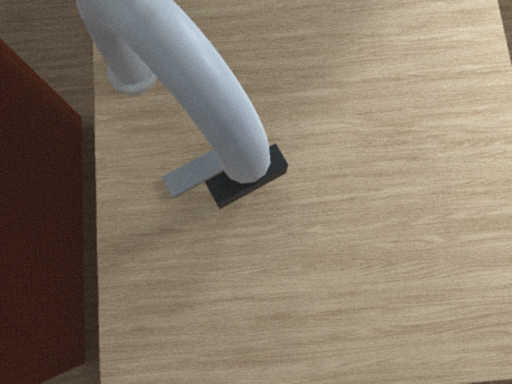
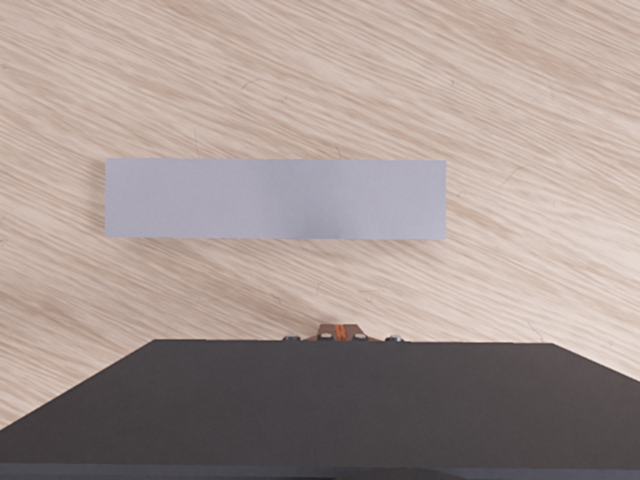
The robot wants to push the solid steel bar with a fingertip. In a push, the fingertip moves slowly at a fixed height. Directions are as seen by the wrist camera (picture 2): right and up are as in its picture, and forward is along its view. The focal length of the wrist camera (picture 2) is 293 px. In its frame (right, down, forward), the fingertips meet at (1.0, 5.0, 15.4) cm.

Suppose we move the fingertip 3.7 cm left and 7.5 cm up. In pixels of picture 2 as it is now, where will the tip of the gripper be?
(269, 191)

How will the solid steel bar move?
It slides along with almost no turn.
